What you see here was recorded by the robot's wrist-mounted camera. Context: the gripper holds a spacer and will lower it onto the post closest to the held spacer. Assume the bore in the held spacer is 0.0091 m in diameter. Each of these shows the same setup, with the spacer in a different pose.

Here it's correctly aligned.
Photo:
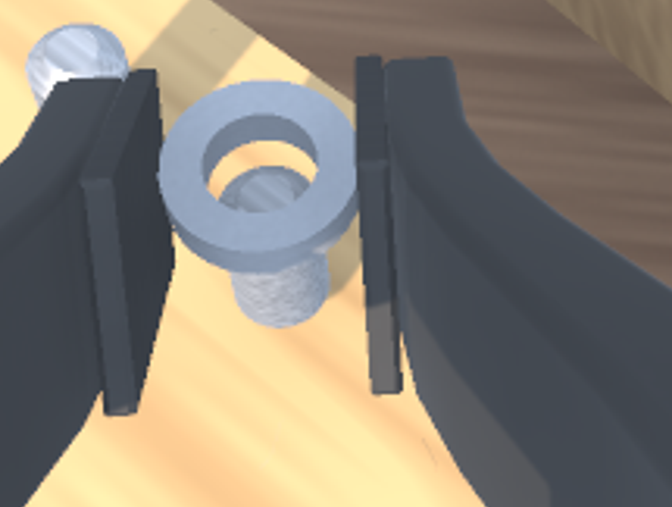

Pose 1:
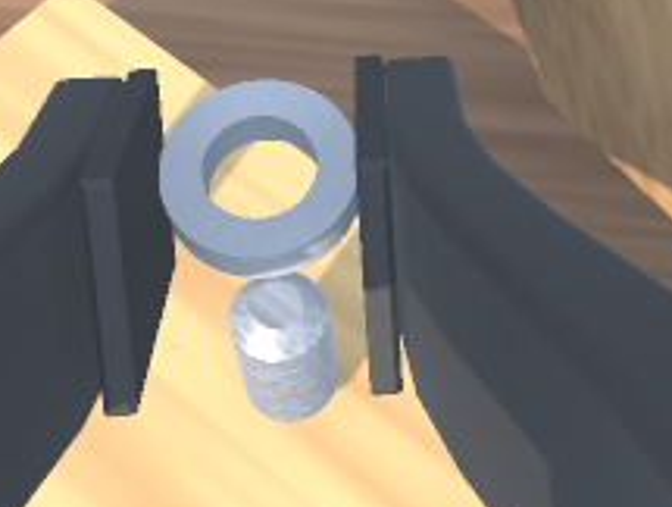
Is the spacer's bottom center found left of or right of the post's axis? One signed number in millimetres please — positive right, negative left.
1
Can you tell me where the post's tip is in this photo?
(276, 304)
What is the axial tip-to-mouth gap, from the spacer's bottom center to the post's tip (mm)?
11

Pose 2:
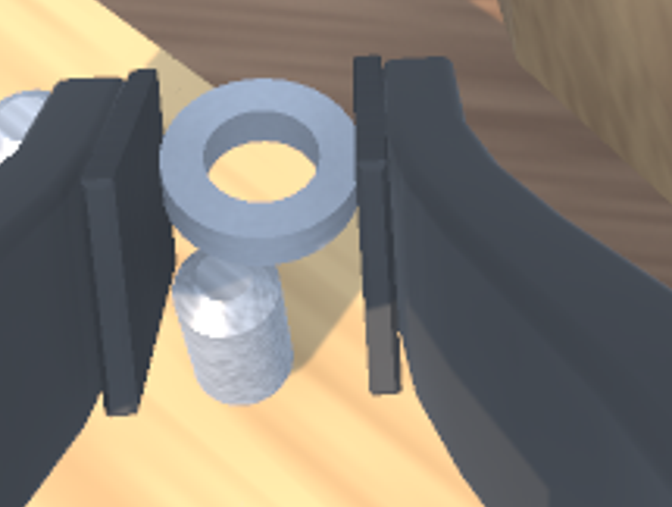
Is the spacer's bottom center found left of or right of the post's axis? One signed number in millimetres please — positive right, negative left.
4
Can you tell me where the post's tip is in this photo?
(223, 275)
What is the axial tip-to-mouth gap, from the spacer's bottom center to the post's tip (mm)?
1

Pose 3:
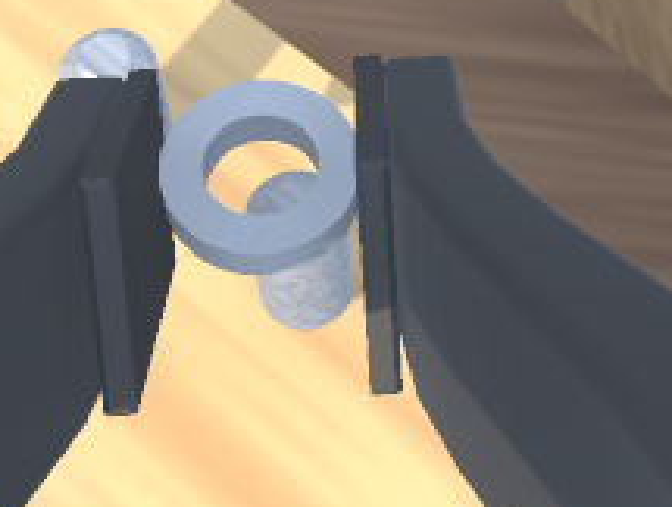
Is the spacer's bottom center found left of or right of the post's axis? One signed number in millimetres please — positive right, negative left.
-2
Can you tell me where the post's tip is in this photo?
(293, 202)
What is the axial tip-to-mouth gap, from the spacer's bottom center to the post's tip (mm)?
4

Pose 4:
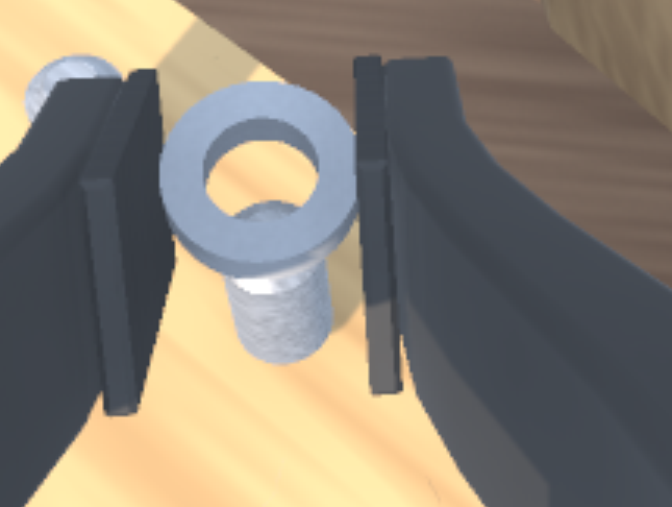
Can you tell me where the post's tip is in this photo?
(268, 234)
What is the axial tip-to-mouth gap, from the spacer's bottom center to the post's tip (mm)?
1

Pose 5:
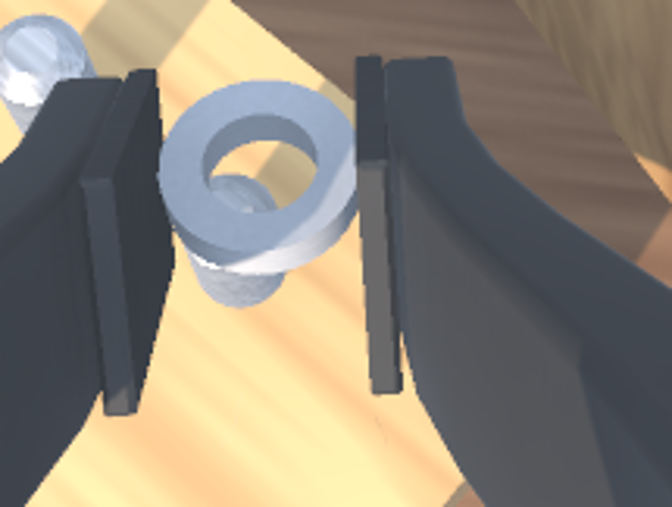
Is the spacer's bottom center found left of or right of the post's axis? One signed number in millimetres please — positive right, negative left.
3
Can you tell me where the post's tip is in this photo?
(226, 214)
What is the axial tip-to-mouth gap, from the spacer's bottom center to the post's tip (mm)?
7
